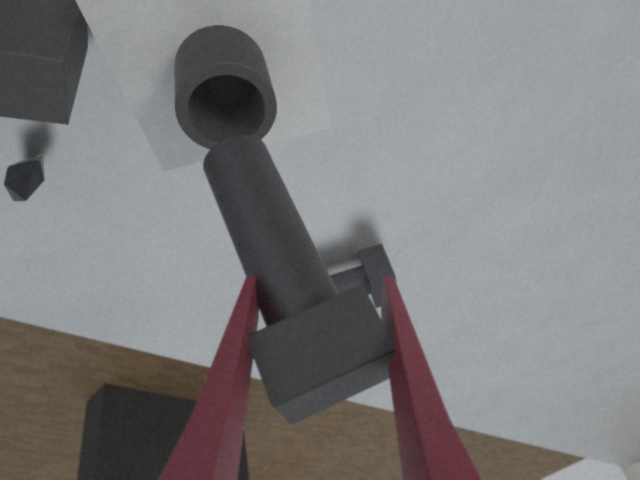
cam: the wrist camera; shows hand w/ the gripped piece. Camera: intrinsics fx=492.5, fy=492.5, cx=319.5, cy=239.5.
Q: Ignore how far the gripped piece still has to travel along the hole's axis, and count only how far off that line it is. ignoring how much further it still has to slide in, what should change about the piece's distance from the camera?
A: make it closer
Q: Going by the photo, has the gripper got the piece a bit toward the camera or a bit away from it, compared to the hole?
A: A bit away from the camera, 9.1 mm.
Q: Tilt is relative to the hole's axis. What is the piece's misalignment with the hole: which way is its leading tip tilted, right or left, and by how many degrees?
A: Left, 12 degrees
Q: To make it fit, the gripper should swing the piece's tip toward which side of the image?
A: Right
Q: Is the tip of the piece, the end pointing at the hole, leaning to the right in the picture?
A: No
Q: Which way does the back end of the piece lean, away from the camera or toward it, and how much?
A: Away from the camera, 13 degrees.
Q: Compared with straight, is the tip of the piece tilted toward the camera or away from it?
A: The tip is tilted 13° toward the camera.
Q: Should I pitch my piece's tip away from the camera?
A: Yes.
